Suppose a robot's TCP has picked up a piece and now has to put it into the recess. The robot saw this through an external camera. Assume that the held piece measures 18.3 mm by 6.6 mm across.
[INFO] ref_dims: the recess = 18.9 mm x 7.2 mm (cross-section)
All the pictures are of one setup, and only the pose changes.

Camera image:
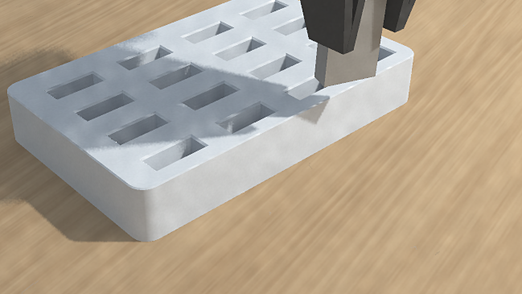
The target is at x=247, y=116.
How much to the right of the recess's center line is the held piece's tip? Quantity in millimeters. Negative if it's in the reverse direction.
30.3
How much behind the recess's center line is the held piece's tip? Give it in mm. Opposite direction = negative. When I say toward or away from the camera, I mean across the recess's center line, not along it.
8.0
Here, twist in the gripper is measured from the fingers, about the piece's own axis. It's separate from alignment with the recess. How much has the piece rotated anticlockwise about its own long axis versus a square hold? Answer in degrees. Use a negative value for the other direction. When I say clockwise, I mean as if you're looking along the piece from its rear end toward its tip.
-19
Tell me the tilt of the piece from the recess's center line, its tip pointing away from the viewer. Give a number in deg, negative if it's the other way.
2
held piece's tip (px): x=344, y=77
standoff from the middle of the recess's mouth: 11.3 mm

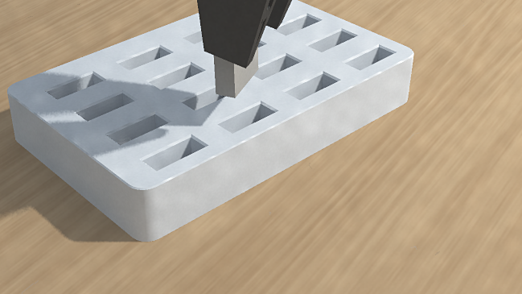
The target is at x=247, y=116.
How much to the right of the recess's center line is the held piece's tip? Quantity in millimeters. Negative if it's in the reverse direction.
-3.1
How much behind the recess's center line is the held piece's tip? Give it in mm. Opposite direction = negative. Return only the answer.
3.4
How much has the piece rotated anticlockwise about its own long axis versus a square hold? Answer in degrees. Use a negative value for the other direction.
1
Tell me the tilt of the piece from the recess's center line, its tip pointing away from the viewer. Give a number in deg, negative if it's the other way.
2
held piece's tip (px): x=237, y=82
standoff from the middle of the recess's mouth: 10.6 mm

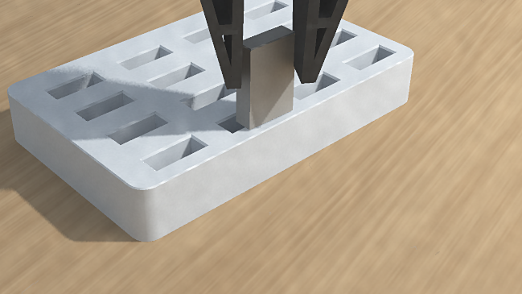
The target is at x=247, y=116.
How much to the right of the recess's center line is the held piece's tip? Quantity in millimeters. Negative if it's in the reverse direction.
5.6
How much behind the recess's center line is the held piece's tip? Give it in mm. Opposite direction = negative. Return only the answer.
-0.1
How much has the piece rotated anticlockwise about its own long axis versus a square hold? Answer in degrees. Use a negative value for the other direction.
31
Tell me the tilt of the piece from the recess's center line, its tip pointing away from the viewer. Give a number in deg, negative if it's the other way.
0
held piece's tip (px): x=264, y=116
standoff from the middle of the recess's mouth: 0.1 mm

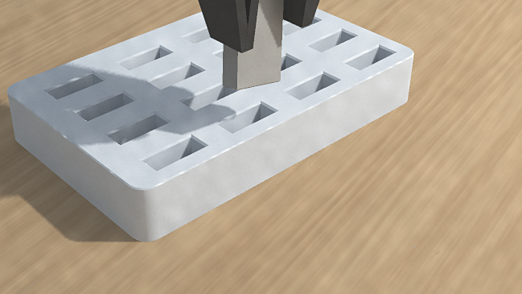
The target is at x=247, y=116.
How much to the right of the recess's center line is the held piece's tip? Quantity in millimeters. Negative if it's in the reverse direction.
1.3
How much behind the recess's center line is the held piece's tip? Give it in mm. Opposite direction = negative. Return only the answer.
-3.3
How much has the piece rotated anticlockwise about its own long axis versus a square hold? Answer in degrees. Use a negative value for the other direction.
1
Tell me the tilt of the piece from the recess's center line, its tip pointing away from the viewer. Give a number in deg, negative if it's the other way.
-16
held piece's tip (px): x=251, y=84
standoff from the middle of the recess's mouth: 13.9 mm

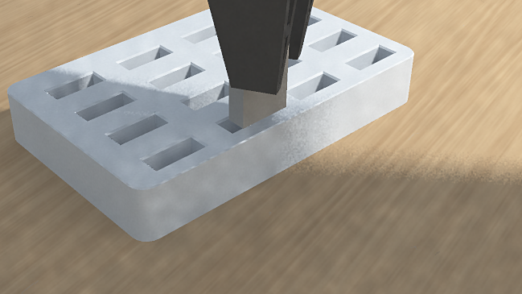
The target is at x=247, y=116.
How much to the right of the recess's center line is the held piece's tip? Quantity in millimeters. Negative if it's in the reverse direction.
3.4
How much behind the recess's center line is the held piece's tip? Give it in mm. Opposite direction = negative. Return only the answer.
-3.5
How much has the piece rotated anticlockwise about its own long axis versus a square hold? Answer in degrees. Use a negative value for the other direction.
-30
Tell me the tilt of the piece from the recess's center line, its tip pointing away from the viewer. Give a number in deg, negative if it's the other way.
2
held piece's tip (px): x=257, y=114
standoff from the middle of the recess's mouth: 3.2 mm
